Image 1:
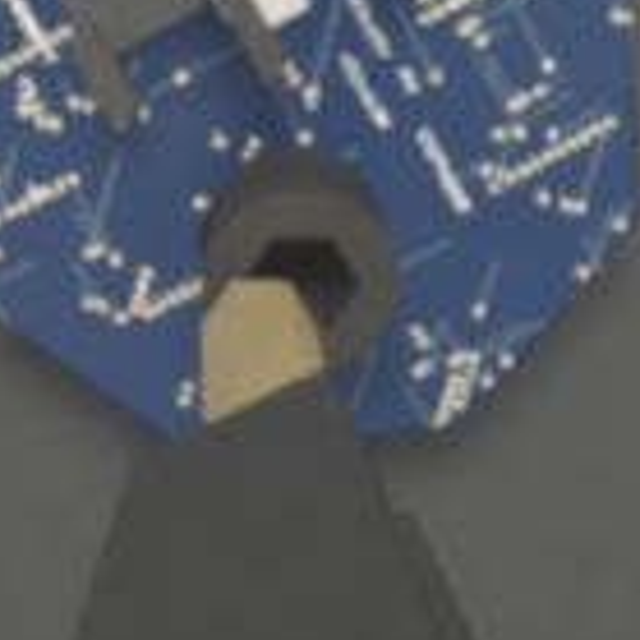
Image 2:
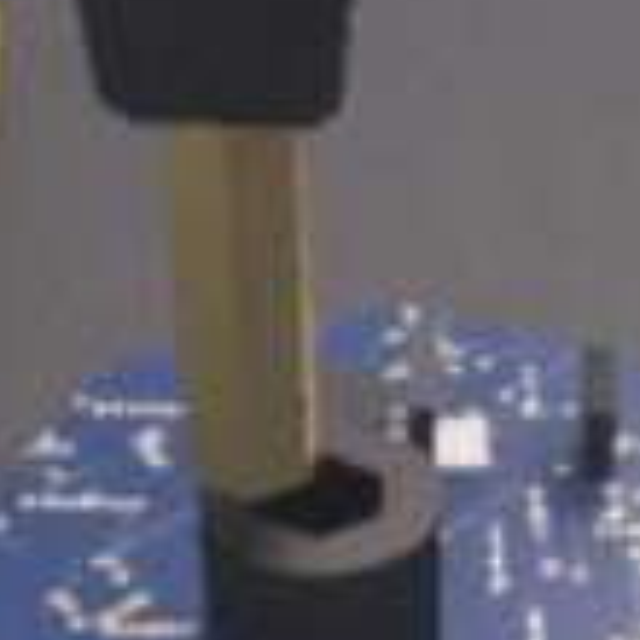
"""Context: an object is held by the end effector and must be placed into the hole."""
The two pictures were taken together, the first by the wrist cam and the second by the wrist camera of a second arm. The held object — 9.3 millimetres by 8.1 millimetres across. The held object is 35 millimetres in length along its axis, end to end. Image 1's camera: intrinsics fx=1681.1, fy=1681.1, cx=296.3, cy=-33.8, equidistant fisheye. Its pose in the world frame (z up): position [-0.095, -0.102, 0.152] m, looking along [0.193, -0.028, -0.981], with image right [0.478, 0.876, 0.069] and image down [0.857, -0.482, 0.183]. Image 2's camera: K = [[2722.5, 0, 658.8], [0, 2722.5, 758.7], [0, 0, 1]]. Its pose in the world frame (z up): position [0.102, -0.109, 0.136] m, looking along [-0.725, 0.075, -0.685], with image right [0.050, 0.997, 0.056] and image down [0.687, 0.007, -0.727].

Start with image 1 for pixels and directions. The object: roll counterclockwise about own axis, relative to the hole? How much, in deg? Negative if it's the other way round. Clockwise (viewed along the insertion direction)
-1.1
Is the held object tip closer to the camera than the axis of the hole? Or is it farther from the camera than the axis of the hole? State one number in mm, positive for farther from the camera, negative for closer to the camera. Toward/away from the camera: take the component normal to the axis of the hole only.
2
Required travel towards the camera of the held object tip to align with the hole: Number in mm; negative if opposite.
2
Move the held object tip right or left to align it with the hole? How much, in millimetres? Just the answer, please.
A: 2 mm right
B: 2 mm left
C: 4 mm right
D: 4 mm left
C
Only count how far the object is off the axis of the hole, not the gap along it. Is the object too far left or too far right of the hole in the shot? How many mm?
Left, 4 mm
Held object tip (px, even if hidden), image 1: [258, 324]
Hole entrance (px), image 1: [300, 284]
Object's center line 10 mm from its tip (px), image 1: [263, 374]
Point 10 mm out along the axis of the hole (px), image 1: [310, 331]
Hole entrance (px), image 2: [319, 494]
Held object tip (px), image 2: [252, 463]
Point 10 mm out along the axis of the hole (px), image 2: [315, 373]
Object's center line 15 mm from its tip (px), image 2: [240, 273]
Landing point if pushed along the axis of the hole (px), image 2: [254, 496]
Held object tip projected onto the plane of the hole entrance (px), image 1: [256, 312]
